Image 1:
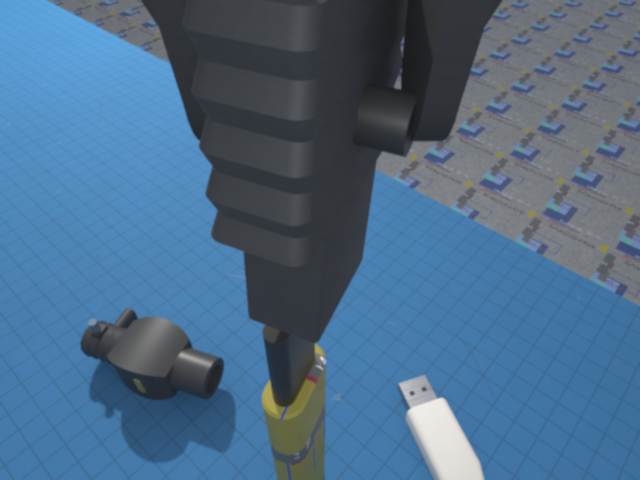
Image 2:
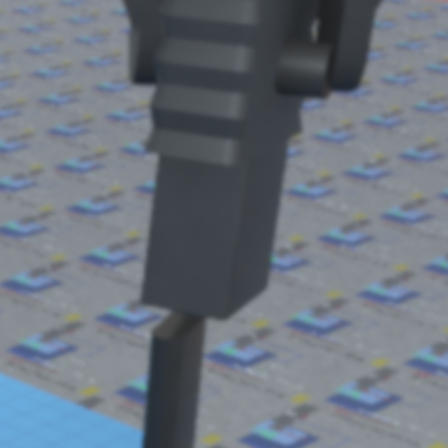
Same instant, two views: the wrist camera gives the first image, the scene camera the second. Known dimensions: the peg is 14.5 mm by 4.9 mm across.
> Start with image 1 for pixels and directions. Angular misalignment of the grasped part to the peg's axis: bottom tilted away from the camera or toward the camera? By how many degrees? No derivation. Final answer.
Toward, 4.3°

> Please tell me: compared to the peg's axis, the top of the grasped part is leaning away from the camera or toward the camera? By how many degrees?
Away, 4.3°

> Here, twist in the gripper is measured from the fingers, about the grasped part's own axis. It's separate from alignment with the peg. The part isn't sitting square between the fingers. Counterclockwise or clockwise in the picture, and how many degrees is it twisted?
Clockwise, 23.1°

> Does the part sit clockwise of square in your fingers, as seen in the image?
Yes

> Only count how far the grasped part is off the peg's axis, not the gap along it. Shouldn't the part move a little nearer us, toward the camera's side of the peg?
Yes

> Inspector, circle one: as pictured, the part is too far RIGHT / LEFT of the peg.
Right

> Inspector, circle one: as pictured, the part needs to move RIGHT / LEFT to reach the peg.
Left

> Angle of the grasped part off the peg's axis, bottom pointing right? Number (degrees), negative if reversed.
-3.2
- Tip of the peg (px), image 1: x=289, y=310
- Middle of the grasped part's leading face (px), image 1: x=309, y=286
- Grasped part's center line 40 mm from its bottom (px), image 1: x=319, y=61
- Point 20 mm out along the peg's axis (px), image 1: x=282, y=230
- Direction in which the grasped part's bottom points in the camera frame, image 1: [-0.05, 0.75, 0.66]
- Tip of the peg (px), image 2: x=179, y=322
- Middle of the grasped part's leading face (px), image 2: x=204, y=296
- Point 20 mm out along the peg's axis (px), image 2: x=191, y=190
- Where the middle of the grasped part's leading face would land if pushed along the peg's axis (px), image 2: x=203, y=316
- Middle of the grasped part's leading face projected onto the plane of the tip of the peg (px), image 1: x=309, y=297
